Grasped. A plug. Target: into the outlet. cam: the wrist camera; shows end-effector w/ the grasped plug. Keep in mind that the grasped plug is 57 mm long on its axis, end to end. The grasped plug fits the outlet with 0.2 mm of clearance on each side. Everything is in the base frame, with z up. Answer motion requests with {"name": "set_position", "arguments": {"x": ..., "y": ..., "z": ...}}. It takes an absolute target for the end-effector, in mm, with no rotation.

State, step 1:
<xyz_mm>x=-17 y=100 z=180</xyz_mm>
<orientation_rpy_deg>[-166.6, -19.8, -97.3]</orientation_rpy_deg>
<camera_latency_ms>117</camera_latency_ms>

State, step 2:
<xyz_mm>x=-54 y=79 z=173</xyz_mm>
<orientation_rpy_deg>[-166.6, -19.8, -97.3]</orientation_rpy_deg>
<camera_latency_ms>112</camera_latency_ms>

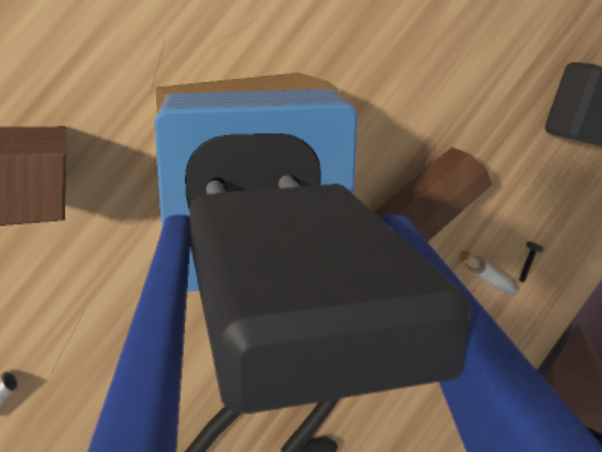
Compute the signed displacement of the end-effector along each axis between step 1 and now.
x=-37 y=-21 z=-7

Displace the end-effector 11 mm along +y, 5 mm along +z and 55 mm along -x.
{"name": "set_position", "arguments": {"x": -109, "y": 90, "z": 178}}
